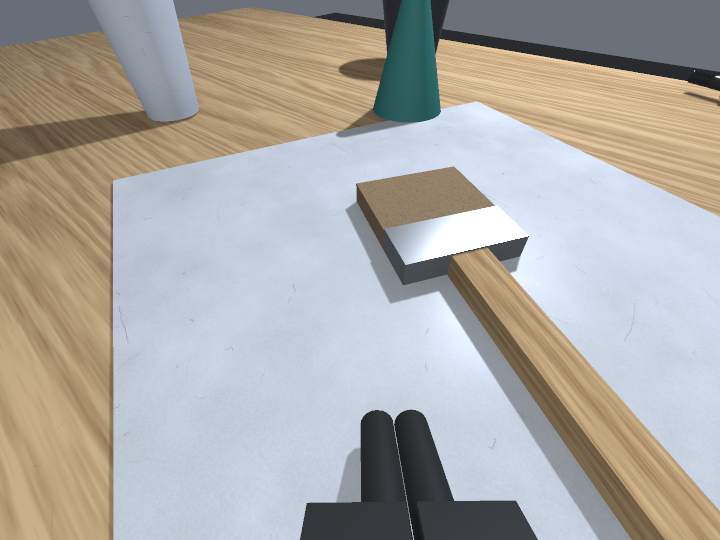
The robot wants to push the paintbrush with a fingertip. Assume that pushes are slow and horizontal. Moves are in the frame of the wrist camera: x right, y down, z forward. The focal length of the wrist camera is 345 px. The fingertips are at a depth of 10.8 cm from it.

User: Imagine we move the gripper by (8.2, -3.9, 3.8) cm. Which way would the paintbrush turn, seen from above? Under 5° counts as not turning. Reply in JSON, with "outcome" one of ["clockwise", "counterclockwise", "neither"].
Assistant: {"outcome": "counterclockwise"}

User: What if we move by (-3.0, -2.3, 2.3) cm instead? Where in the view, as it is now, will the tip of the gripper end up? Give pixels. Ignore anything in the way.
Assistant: (308, 334)
